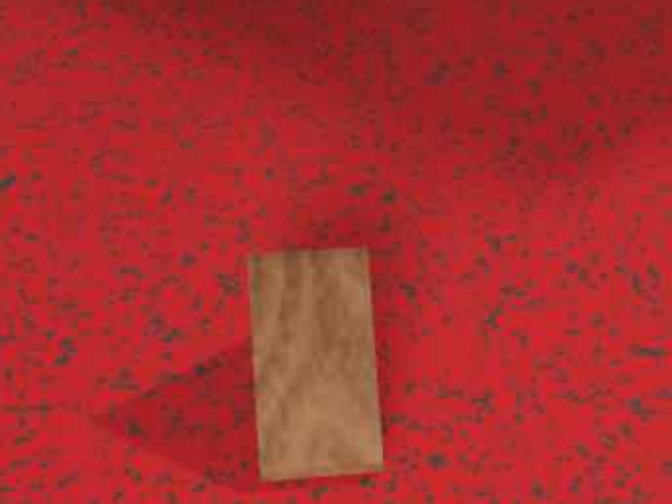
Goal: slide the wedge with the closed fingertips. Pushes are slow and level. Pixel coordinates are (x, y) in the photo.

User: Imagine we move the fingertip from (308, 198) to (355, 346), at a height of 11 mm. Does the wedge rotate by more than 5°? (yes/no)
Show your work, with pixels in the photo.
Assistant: In the photo, it goes mostly down.
The center of mass is at (314, 354). Projected to the push's height, it's at (314, 345).
The push's line passes right of the center of mass.
Pushing down, right of the center of mass, turns it clockwise.
Answer: yes
